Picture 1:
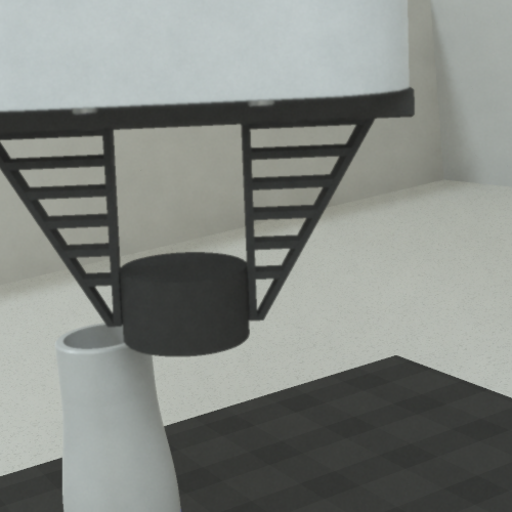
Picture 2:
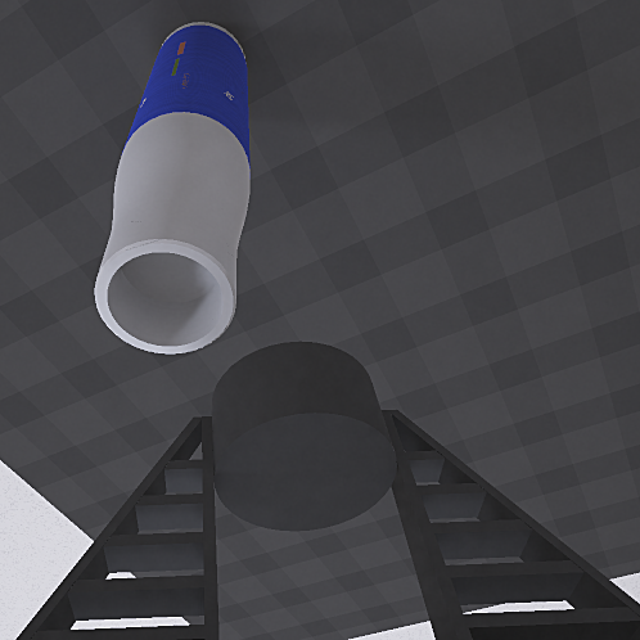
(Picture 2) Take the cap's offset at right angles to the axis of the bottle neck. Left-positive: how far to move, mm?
21.0 mm
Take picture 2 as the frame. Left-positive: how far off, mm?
-21.0 mm
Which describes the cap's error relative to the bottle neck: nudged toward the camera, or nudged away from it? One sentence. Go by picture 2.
It's nudged away from the camera.
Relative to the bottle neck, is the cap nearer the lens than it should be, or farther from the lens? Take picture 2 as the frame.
Farther
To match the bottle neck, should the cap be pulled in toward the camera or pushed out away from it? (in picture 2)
Pulled in
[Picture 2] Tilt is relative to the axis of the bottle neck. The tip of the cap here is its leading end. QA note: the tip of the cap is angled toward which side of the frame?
Left
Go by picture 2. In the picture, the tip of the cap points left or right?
left
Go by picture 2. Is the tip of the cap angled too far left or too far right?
Too far left
